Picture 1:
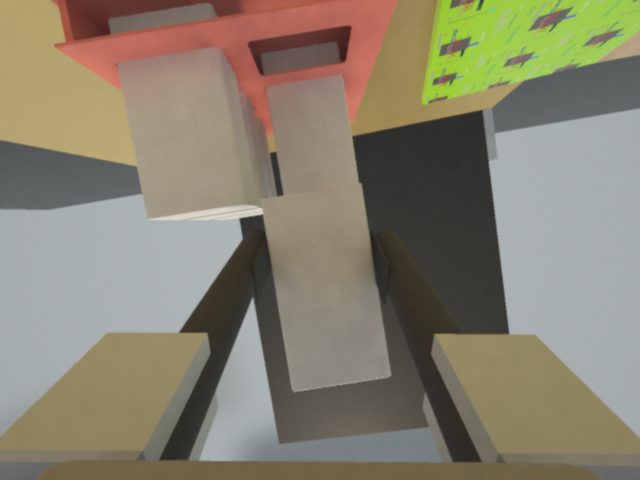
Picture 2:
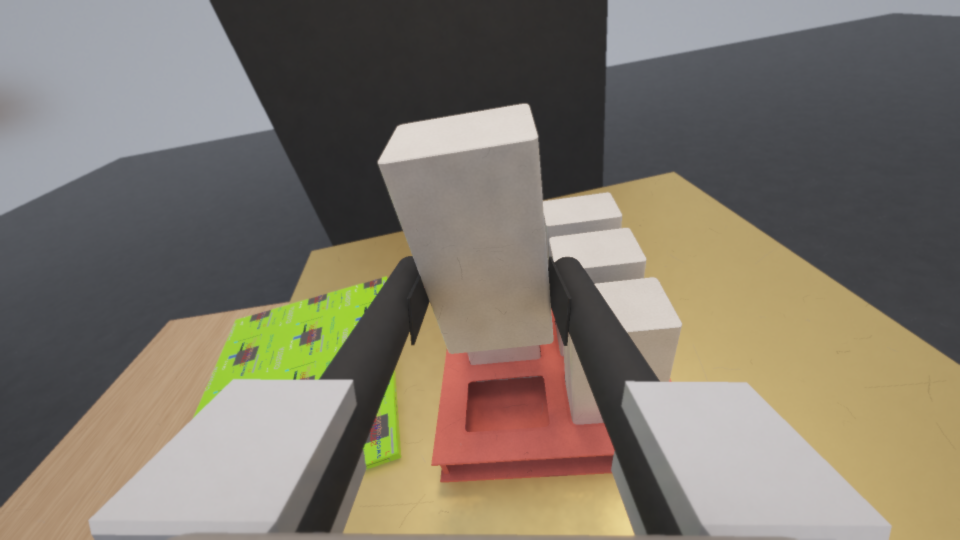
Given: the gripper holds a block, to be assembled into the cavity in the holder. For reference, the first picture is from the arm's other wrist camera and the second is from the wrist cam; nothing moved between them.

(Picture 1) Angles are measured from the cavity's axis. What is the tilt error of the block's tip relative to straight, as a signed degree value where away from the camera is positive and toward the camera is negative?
+2.3°

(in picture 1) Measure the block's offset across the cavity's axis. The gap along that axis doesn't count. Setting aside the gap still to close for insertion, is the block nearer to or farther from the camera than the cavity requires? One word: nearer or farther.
nearer

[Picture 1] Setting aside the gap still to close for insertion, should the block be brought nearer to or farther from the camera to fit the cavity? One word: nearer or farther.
farther

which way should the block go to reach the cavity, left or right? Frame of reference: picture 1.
right

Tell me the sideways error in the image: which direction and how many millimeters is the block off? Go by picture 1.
Left, 6 mm

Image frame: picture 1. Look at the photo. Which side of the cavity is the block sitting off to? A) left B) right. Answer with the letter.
A
